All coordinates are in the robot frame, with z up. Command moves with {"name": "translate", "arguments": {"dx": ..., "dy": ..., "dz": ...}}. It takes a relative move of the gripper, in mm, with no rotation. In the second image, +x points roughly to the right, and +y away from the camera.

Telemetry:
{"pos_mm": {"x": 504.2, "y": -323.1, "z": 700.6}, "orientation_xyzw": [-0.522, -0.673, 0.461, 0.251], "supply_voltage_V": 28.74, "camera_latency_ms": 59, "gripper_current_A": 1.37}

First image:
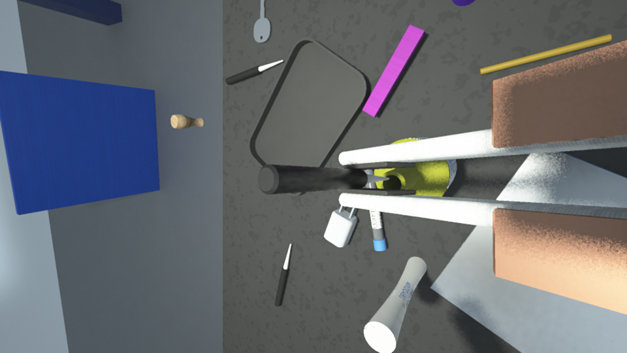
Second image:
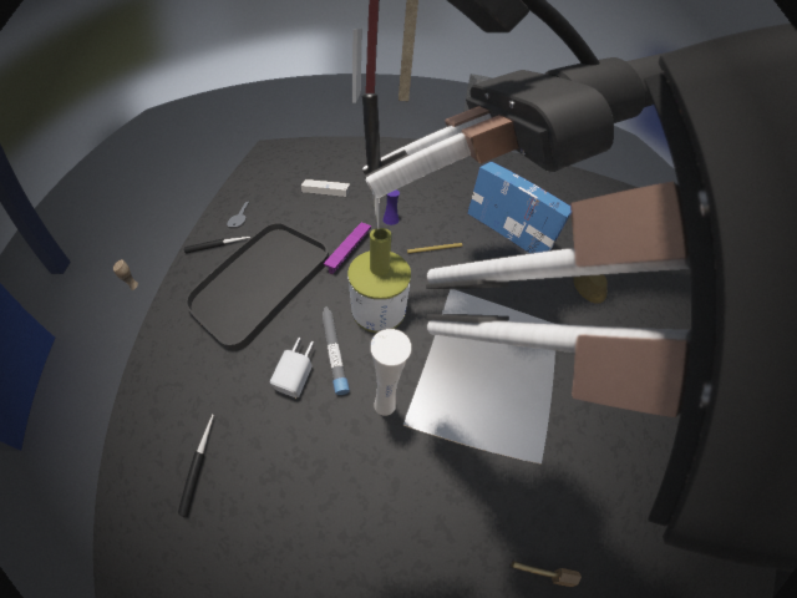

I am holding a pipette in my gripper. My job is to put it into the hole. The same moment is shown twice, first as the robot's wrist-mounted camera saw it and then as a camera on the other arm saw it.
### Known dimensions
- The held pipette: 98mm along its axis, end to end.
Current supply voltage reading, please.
28.74 V
